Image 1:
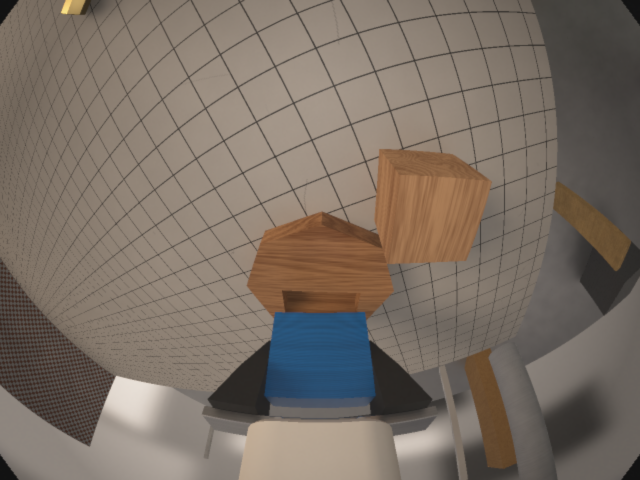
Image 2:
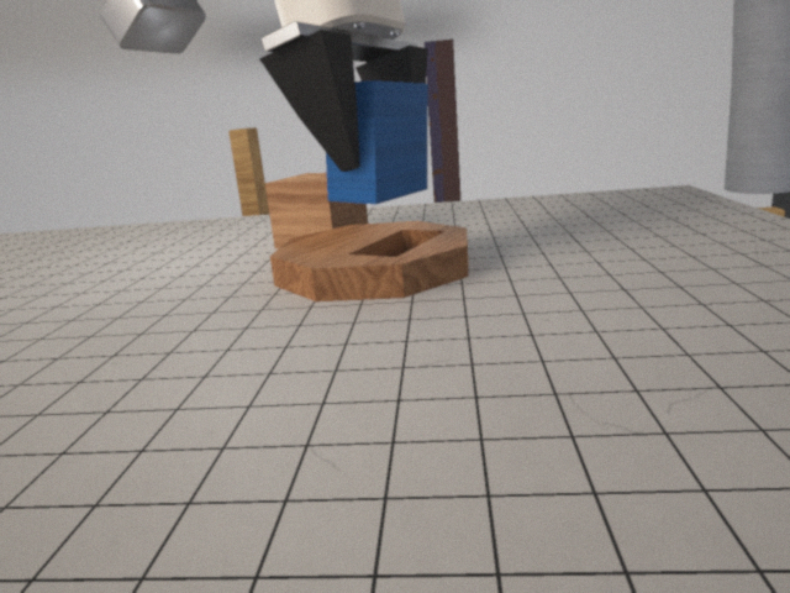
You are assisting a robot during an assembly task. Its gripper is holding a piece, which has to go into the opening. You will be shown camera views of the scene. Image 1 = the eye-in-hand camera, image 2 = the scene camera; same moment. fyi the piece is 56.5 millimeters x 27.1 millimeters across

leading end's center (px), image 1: [319, 323]
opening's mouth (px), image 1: [320, 304]
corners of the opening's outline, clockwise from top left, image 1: [281, 290], [360, 292], [355, 315], [285, 313]
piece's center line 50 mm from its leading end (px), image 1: [319, 396]
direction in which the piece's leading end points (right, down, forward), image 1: [0.00, -0.63, 0.78]
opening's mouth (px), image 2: [399, 242]
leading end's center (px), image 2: [380, 194]
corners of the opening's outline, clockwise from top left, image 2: [347, 254], [402, 229], [446, 230], [396, 257]
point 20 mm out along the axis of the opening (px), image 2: [396, 203]
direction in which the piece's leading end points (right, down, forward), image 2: [0.01, 0.95, 0.31]
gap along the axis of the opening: 24.6 mm
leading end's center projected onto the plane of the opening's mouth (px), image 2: [384, 241]
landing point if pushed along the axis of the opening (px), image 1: [321, 296]
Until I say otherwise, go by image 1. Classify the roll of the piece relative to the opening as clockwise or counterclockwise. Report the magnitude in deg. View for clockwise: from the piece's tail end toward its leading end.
counterclockwise, 1°
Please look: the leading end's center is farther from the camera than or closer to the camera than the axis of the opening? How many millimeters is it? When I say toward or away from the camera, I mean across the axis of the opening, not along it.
closer, 9.1 mm
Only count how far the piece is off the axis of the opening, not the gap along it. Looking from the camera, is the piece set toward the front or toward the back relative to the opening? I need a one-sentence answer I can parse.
It is set toward the front.
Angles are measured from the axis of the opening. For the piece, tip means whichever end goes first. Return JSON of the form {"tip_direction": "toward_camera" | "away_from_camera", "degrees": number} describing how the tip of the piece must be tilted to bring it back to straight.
{"tip_direction": "away_from_camera", "degrees": 4}
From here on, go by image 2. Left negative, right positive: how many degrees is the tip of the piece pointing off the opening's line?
-4°
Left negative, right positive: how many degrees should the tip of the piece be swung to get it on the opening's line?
4°
